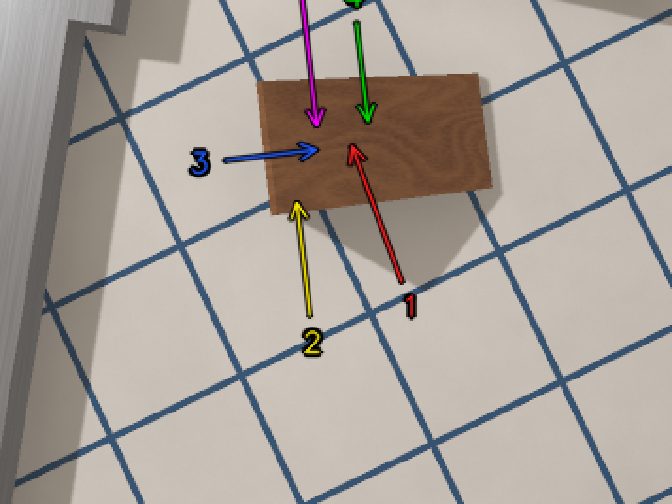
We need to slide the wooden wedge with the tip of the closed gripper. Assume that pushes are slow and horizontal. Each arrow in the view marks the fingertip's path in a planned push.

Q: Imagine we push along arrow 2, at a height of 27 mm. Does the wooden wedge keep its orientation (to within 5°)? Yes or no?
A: No
